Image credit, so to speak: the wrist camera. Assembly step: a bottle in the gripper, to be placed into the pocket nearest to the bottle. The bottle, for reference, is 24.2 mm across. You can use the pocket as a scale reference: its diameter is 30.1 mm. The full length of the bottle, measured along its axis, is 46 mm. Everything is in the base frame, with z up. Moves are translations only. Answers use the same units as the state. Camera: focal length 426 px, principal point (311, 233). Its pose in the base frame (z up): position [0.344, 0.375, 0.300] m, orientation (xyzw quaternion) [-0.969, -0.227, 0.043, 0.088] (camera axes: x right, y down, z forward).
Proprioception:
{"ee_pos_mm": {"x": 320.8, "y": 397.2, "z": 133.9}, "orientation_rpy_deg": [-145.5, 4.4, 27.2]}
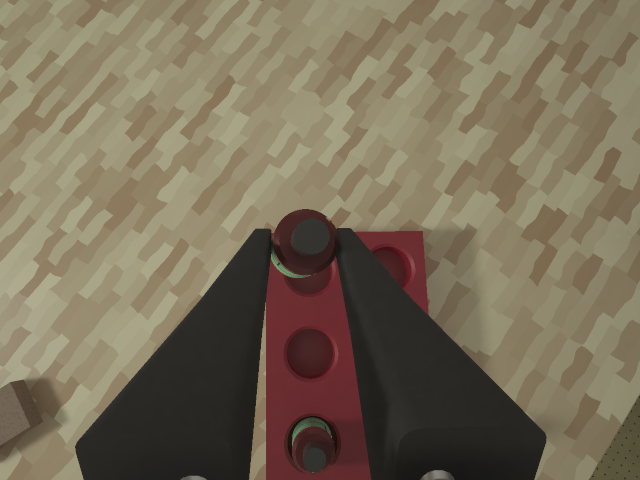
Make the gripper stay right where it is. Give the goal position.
{"x": 320.8, "y": 397.2, "z": 133.9}
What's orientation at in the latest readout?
[-145.5, 4.4, 27.2]
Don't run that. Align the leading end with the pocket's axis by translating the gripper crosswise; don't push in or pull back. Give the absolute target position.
{"x": 327.4, "y": 401.5, "z": 133.3}
